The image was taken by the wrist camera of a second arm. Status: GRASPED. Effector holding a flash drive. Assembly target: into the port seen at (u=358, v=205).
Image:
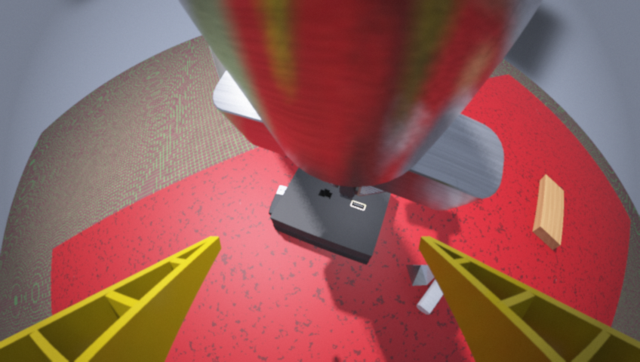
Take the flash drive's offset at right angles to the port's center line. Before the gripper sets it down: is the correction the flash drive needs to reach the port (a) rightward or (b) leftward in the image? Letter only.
a
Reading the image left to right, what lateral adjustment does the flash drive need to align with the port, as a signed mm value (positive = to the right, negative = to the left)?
+12.3 mm
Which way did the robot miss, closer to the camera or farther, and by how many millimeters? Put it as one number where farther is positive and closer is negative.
+3.5 mm
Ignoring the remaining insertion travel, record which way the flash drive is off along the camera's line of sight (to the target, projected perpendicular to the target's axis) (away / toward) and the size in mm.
Away, 3.5 mm
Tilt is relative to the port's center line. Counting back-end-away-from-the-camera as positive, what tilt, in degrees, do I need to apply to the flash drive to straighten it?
9 degrees
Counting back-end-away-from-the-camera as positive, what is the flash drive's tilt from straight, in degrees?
-9 degrees
